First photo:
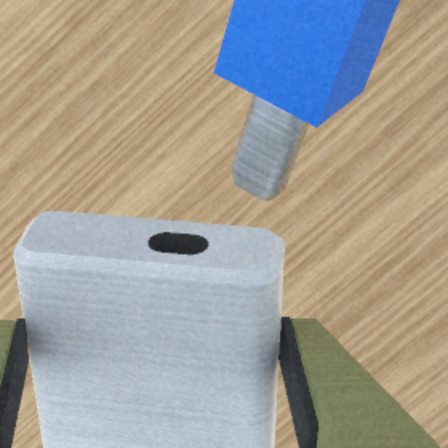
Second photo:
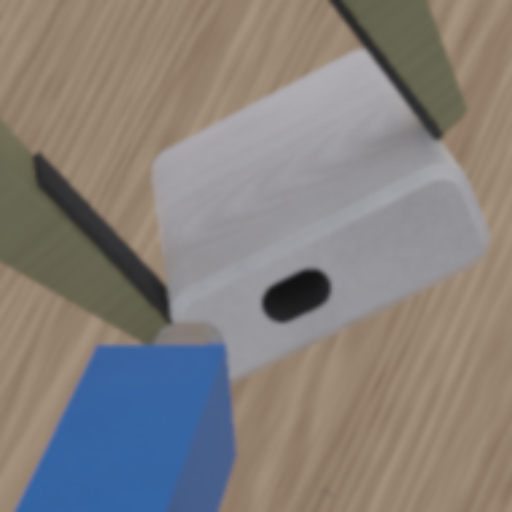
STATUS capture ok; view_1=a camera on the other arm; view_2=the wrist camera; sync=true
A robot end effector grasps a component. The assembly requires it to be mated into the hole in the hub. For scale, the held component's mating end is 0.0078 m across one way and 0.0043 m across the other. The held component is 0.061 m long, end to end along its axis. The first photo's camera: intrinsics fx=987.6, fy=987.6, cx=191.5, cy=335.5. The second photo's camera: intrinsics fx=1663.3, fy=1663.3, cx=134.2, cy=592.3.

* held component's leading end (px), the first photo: (254, 187)
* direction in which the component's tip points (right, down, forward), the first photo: [-0.24, 0.71, 0.66]
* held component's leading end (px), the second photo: (193, 334)

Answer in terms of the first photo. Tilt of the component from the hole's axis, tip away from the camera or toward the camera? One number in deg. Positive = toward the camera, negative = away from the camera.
-4
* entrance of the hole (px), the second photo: (296, 295)
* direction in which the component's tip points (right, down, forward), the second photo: [0.21, -0.58, 0.79]
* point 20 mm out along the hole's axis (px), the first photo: (174, 115)
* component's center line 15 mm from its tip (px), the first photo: (289, 84)
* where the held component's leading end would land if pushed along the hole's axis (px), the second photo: (186, 291)
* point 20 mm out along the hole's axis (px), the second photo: (317, 359)

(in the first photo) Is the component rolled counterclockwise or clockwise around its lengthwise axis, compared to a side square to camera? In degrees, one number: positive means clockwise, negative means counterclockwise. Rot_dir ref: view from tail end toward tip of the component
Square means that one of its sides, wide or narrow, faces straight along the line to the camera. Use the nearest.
19

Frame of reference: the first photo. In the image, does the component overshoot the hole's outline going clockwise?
Yes.

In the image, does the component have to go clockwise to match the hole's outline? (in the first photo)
No.
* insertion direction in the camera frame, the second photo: [-0.03, -0.51, 0.86]

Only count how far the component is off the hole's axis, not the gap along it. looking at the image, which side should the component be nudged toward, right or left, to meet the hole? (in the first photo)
left

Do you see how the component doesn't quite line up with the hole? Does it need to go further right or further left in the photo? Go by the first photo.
It needs to go further left.
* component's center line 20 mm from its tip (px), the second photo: (158, 422)
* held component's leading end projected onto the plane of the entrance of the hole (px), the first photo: (251, 277)
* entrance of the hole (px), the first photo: (178, 243)

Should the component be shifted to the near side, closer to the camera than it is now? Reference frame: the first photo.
No

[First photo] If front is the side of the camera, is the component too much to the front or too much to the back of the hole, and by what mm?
Too much to the front, 9 mm.
